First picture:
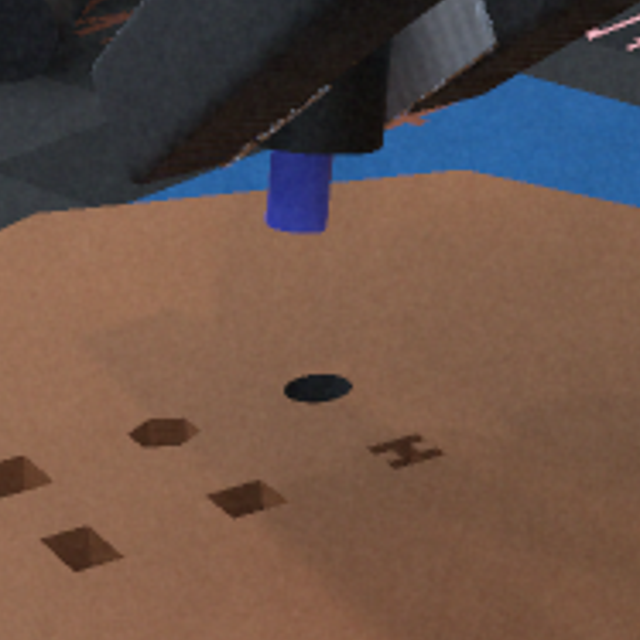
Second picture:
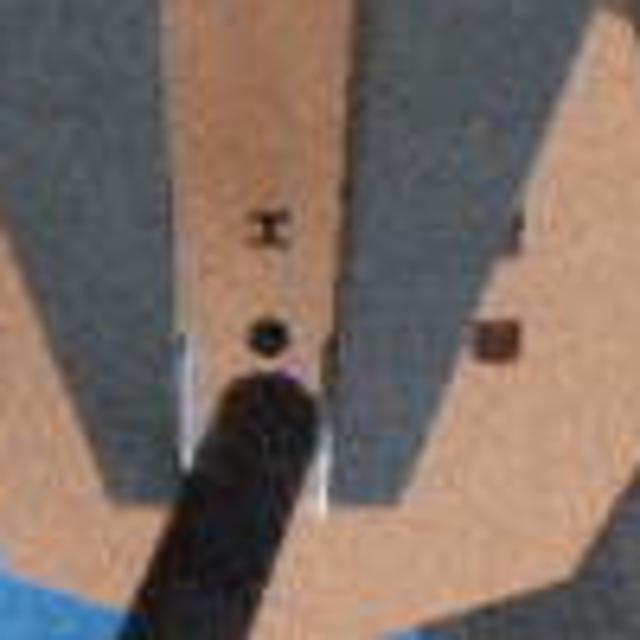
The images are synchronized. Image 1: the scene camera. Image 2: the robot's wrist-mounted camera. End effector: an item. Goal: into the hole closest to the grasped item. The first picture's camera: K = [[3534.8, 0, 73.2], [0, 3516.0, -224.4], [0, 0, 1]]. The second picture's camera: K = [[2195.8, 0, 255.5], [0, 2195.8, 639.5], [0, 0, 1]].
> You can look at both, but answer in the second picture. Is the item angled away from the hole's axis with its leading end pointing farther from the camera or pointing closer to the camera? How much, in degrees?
3° closer

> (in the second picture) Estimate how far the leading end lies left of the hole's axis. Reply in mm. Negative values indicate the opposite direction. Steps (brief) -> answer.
Leading end at [283, 385], hole at [267, 338]
Gap along the axis ≈ 12.2 mm
Pushed straight in, it lands at [282, 324]
Its miss has a component of 14.4 px right
Scale that way ≈ 10.27 px/mm
Offset = 14.4 / 10.27 = 1.4 mm
=> -1.4

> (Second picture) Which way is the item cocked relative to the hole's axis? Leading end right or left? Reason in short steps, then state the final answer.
Leading end at [283, 385]
30 mm back along its center line: [207, 578]
If it were straight, that would be at [287, 565]
The difference has a component of 80.4 px left
At about 12.19 px/mm, that's 80.4 / 12.19 = 6.6 mm
Its tail end leans asin(6.6 / 30) = 13° that way, so its leading end points right
=> right

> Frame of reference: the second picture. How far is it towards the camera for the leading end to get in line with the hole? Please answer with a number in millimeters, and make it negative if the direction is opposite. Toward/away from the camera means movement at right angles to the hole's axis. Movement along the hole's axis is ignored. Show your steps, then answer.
The second picture: leading end at [283, 385], hole at [267, 338]
The first picture: leading end at [295, 226], hole at [317, 388]
Let g be the gap along the axis, d the offset away from the second picture's camera, and s the offset to the right in the second picture
s ≈ 1.4 mm
In the second picture it looks 4.4 mm out along the axis: 0.47 g + 0.88 d - 0.01 s = 4.4
In the first picture it looks 10.2 mm out along the axis: 0.91 g + 0.36 d - 0.2 s = 10.2
Solving: g = 12.1 mm, d = -1.4 mm
=> -1.4
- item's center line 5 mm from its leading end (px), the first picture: [302, 149]
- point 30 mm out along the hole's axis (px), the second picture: [269, 502]
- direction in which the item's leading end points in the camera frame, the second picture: [0.22, -0.62, 0.76]
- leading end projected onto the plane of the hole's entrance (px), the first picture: [310, 401]

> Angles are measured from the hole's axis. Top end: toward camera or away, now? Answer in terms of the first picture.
away
